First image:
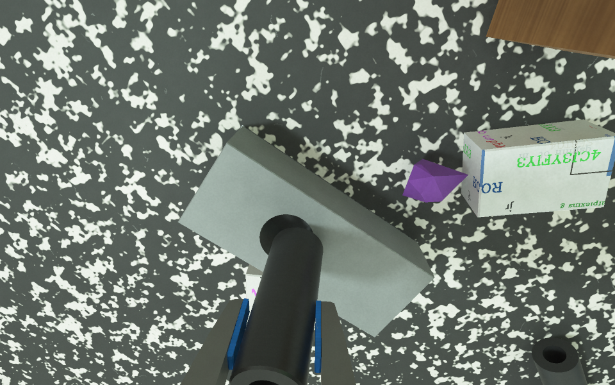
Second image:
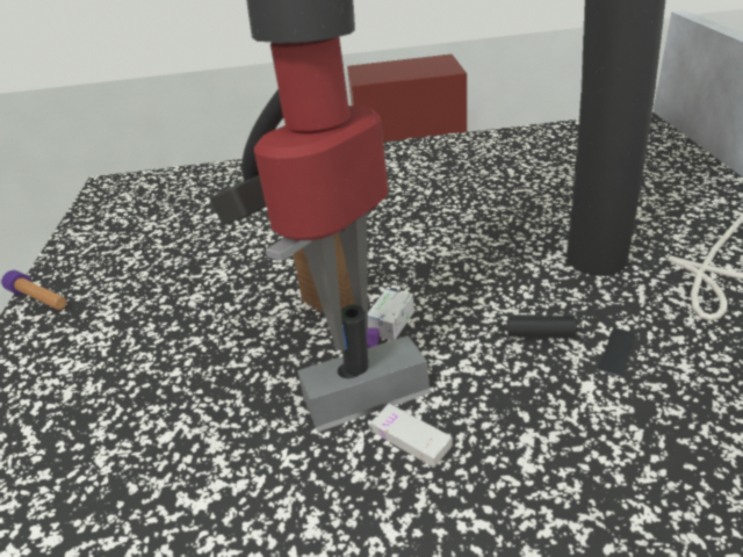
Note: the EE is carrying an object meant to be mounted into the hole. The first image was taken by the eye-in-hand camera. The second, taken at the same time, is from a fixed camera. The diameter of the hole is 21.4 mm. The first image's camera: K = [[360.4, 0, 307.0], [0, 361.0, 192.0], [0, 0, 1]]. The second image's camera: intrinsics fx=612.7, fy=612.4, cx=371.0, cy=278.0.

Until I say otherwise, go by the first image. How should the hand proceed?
Tilt the object's tail end 3° to the right and 9° nearer to the camera, pivoting on its tip. Shift the object 4.7 mm to the left and 2.3 mm nearer to the camera. Then guide it straight in.

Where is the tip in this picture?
(297, 248)

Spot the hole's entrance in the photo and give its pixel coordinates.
(286, 239)

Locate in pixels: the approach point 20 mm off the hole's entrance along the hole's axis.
(281, 268)

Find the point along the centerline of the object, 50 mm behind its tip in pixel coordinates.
(272, 366)

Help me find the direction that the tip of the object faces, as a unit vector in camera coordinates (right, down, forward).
[0.11, -0.50, 0.86]

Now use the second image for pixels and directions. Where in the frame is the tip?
(356, 366)

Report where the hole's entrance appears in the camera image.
(350, 369)

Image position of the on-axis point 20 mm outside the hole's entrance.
(346, 349)

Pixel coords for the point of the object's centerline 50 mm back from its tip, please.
(352, 320)

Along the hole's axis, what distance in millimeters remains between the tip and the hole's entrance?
1.8 mm

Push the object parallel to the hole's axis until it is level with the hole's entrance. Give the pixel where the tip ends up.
(356, 367)

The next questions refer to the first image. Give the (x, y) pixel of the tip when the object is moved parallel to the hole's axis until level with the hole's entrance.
(297, 245)
